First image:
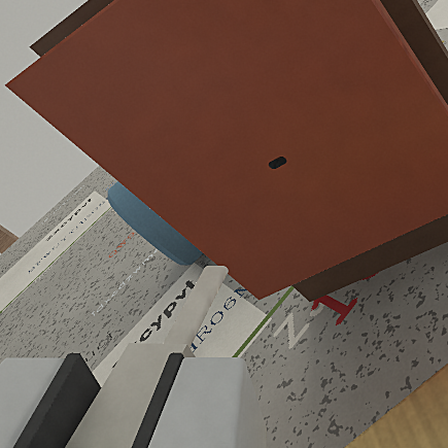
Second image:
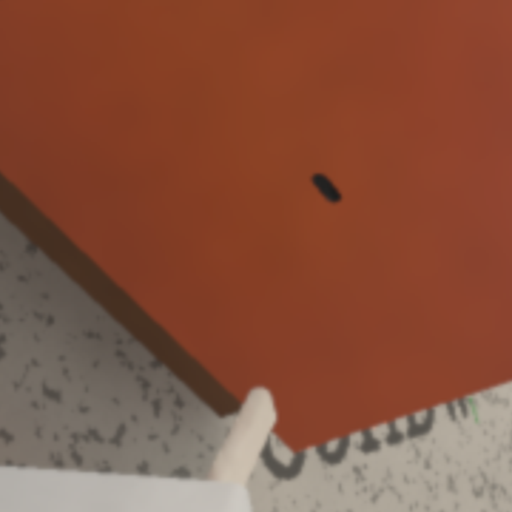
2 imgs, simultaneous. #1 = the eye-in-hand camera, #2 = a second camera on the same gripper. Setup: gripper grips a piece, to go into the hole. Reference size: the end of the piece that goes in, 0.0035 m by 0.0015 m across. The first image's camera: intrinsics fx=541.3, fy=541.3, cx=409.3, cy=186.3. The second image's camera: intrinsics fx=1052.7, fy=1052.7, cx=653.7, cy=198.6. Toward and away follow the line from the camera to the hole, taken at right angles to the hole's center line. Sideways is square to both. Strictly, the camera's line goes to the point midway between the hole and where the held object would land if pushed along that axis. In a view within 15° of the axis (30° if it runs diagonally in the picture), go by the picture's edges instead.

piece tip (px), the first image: (216, 269)
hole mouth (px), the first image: (277, 162)
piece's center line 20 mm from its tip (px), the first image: (145, 402)
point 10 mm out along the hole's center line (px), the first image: (266, 196)
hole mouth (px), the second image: (326, 188)
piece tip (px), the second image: (263, 404)
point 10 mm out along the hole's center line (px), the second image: (299, 254)
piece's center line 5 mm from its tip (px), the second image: (240, 452)
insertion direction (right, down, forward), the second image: [0.00, -0.61, 0.79]
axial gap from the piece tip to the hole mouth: 0.0296 m
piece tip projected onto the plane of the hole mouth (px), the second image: (353, 171)
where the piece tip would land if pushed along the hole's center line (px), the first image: (262, 150)

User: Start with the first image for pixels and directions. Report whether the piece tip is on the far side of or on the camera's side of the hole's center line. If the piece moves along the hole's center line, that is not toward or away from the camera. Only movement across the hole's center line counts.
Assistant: camera's side

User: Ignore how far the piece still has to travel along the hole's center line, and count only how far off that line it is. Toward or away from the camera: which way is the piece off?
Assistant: Toward the camera

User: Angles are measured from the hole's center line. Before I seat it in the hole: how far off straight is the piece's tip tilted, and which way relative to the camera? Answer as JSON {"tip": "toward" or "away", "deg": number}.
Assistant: {"tip": "toward", "deg": 4.4}

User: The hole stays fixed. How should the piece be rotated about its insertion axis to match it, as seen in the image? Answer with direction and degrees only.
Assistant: counterclockwise 23.1 degrees

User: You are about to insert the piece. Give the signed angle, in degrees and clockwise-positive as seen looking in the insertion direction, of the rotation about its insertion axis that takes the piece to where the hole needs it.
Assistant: -23.1°

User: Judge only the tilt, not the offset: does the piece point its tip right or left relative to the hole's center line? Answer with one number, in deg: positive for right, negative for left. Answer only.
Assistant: 5.7

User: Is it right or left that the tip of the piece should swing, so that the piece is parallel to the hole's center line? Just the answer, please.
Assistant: left

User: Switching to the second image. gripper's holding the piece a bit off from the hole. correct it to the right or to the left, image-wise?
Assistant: to the left

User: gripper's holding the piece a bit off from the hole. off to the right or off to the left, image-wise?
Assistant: to the right

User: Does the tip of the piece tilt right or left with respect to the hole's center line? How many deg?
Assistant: right, 3.9°
